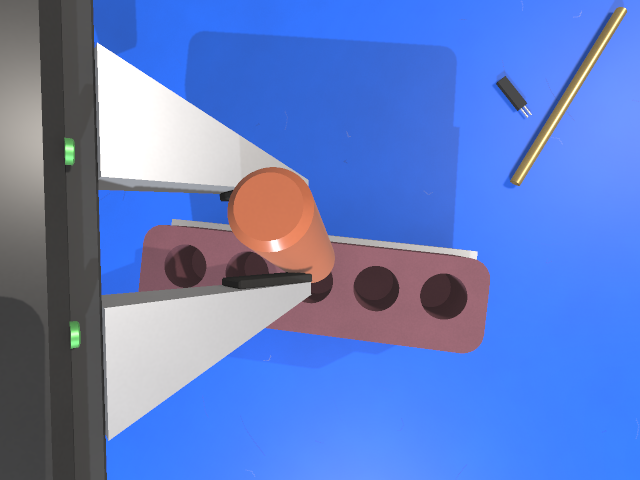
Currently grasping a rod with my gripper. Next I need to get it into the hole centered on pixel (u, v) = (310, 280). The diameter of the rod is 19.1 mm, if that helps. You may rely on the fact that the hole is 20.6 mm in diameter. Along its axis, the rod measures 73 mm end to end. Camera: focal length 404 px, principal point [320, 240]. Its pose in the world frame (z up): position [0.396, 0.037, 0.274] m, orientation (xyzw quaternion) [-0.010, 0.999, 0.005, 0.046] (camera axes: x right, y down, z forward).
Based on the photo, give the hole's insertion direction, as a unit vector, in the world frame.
[0.00, 0.00, -1.00]

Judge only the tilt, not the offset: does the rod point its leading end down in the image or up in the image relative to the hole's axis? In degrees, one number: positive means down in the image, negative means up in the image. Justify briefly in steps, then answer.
Leading end at [310, 258]
50 mm back along its center line: [287, 230]
If it were straight, that would be at [288, 269]
The difference has a component of 39.1 px up in the image
At about 3.77 px/mm, that's 39.1 / 3.77 = 10.4 mm
Its back end leans asin(10.4 / 50) = 12° that way, so its leading end points down in the image
Final answer: 12

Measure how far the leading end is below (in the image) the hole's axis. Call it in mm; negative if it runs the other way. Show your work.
Leading end at [310, 258], hole at [310, 280]
Gap along the axis ≈ 28.7 mm
Pushed straight in, it lands at [317, 255]
Its miss has a component of 25.5 px up in the image
Scale that way ≈ 2.18 px/mm
Offset = 25.5 / 2.18 = 11.7 mm
Final answer: -11.7

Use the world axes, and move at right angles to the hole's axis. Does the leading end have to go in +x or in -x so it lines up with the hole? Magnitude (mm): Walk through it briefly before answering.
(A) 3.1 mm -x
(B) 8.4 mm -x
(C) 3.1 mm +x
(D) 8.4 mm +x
Move right ≈ -3.3 mm, along [-1.00, -0.02, 0.00]
Move down in the image ≈ 11.7 mm, along [-0.02, 1.00, 0.00]
x: -3.3 × -1.0 + 11.7 × -0.02 = 3.1 mm
Final answer: C

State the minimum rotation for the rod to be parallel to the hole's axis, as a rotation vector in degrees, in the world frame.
[-12, -1, 0]

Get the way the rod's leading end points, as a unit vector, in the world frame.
[-0.01, 0.21, -0.98]

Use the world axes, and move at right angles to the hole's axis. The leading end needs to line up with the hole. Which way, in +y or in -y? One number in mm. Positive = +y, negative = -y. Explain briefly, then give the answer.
Move right ≈ -3.3 mm, along [-1.00, -0.02, 0.00]
Move down in the image ≈ 11.7 mm, along [-0.02, 1.00, 0.00]
y: -3.3 × -0.02 + 11.7 × 1.0 = 11.8 mm
Final answer: 11.8

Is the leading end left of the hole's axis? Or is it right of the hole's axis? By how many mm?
3.3 mm right

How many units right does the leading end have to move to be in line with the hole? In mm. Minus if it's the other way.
-3.3

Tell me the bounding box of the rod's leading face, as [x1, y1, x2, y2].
[291, 239, 330, 278]

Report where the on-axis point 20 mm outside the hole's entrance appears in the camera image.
[305, 286]

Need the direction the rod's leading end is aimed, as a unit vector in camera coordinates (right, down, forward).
[0.10, 0.20, 0.97]

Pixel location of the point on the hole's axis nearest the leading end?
[302, 288]
